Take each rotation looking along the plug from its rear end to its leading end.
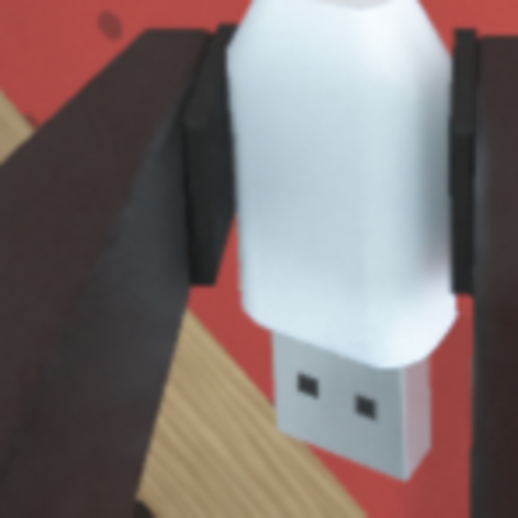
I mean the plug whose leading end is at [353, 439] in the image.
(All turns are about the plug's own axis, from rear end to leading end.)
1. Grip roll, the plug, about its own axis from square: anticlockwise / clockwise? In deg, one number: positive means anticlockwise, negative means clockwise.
-25.0
